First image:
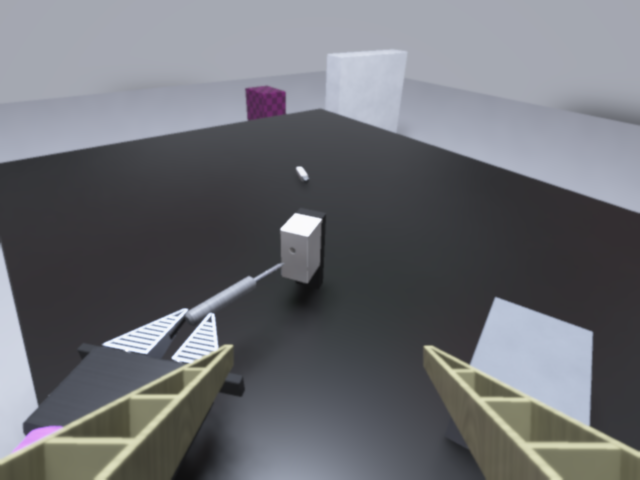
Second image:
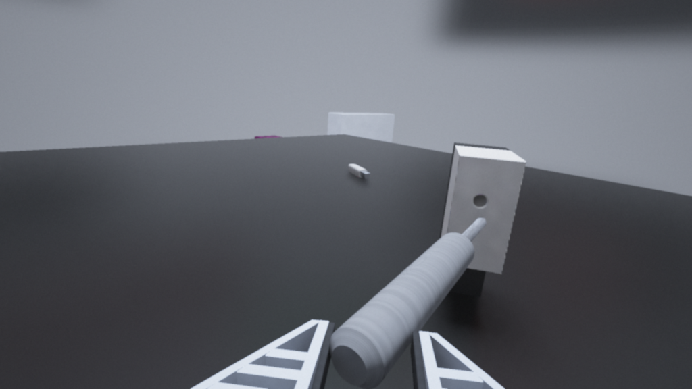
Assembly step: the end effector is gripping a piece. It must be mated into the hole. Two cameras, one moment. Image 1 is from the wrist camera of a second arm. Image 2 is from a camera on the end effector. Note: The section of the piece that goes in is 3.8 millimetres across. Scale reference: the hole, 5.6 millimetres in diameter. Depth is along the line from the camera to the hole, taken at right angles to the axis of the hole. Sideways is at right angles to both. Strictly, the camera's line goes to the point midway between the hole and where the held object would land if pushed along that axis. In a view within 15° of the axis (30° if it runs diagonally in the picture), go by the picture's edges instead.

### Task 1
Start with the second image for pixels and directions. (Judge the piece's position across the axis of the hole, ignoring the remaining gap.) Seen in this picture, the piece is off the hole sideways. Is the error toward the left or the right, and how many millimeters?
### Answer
Toward the left, 1 mm

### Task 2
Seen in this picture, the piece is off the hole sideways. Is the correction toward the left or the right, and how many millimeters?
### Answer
Toward the right, 1 mm

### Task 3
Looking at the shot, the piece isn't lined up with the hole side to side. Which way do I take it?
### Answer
Right

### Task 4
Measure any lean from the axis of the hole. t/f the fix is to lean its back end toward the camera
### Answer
false

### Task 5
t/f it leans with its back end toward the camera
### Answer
true

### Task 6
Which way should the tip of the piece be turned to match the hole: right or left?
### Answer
Left

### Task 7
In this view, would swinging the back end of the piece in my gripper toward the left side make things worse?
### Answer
Yes

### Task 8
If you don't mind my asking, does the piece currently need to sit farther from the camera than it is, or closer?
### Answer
closer

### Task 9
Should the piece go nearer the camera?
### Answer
Yes
